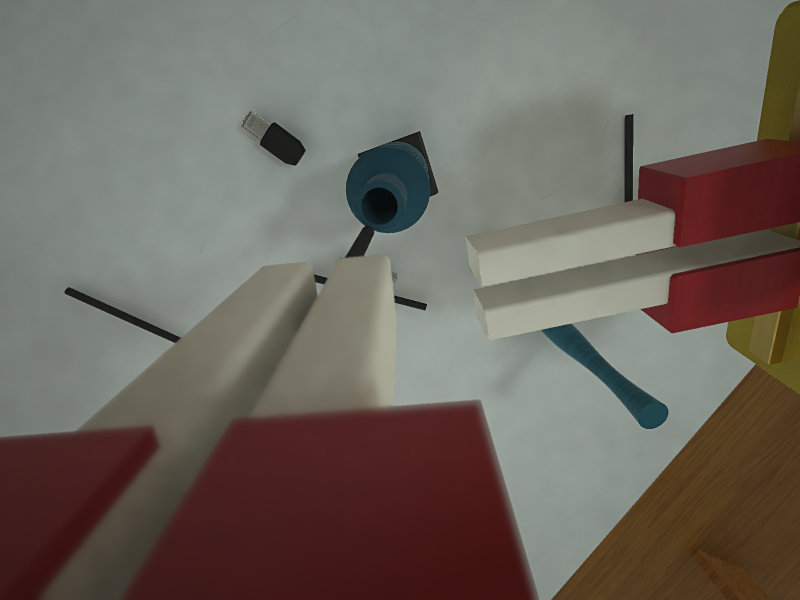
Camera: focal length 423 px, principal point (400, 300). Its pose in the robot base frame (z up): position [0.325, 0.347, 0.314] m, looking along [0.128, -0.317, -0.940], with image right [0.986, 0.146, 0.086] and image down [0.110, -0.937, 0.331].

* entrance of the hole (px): (379, 206)
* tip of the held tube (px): (367, 232)
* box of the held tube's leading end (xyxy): [361, 225, 374, 238]
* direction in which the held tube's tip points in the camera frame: [0.05, -0.38, 0.93]
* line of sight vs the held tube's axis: 15°

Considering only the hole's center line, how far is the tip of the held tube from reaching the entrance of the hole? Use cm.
Can't tell exactly when looking along the axis: roughly 0.00 to 1.80 cm. A look from the side would help.
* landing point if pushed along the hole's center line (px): (368, 230)
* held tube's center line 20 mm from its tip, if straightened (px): (361, 243)

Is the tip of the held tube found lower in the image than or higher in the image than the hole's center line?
lower

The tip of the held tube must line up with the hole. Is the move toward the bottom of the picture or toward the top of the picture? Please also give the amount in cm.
1.04 cm up

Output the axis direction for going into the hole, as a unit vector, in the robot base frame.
[0.13, 0.07, -0.99]

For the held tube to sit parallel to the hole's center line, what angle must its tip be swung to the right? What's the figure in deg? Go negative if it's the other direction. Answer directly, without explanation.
0

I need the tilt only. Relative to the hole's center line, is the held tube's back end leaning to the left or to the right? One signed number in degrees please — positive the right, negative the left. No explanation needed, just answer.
0

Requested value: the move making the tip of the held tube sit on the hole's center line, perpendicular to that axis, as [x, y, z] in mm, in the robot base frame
[3.2, 10.9, 1.1]

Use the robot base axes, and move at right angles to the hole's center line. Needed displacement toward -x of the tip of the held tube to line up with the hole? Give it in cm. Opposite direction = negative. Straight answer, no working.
-0.32

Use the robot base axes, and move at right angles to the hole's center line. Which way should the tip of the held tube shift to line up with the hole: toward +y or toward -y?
+y
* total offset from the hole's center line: 1.15 cm
